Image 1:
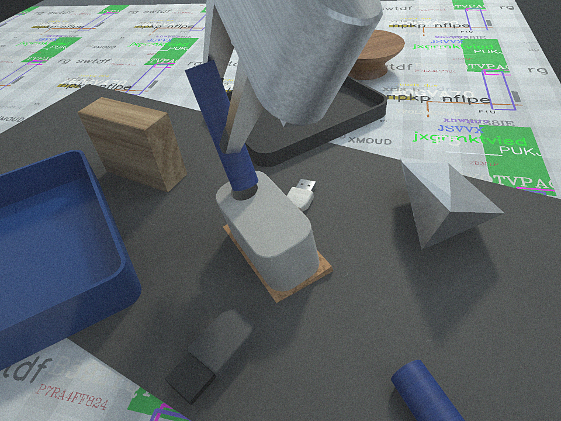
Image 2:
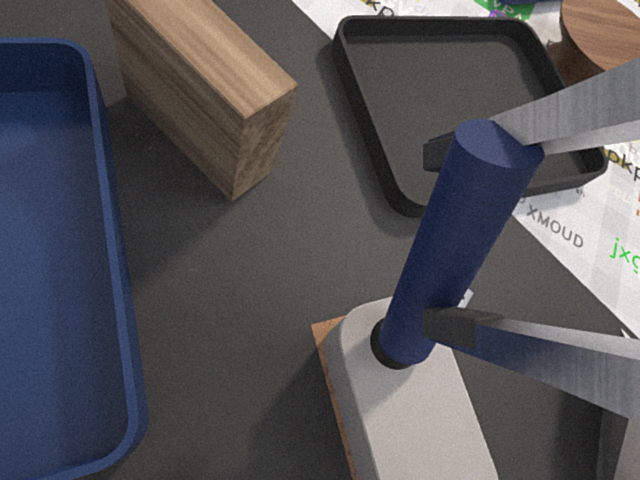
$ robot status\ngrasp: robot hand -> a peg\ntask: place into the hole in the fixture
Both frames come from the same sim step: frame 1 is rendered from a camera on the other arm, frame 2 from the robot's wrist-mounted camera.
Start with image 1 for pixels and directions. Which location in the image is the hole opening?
(244, 190)
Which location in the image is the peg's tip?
(245, 184)
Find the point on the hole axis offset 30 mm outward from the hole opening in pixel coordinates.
(229, 153)
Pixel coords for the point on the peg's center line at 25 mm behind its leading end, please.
(230, 146)
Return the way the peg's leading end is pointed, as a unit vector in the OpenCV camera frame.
[0.31, 0.87, 0.39]
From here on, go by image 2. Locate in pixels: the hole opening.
(395, 342)
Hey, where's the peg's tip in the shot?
(405, 340)
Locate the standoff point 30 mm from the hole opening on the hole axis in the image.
(431, 328)
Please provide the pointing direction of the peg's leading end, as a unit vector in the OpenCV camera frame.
[-0.10, 0.70, 0.71]
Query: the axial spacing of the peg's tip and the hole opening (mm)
3.6 mm
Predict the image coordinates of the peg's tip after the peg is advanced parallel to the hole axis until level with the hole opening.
(401, 341)
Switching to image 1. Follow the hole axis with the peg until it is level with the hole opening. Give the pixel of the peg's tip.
(247, 188)
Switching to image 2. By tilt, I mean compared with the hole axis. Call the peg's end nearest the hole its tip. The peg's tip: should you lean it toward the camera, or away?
away
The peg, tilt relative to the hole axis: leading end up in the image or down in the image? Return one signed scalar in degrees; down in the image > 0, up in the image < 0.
22.8
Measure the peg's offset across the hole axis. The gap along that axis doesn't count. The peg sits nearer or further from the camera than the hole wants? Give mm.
Further, 2.0 mm.
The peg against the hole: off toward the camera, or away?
away
